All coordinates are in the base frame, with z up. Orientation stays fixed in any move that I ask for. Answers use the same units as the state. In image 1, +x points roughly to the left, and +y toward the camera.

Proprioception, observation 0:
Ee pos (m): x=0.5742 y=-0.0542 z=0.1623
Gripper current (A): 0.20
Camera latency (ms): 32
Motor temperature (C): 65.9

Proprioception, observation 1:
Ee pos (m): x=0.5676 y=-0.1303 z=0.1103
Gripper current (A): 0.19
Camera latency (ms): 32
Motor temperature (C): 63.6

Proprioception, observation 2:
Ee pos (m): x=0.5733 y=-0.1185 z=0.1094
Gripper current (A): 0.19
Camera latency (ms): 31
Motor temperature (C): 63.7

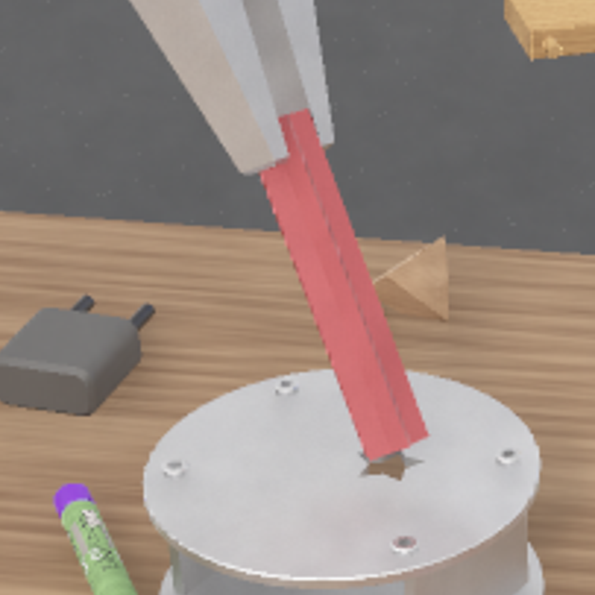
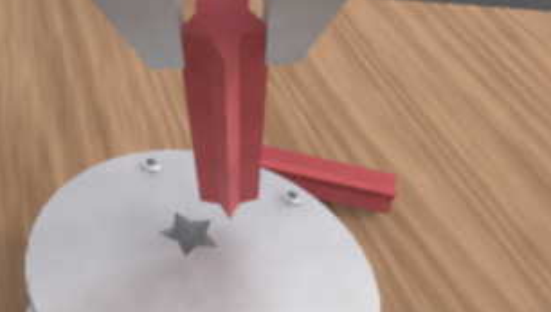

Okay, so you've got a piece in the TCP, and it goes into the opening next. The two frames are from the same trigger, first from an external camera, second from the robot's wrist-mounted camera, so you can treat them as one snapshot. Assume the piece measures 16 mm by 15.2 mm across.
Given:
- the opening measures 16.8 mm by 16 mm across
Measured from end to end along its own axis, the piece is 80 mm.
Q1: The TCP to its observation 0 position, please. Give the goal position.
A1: x=0.5742 y=-0.0542 z=0.1623
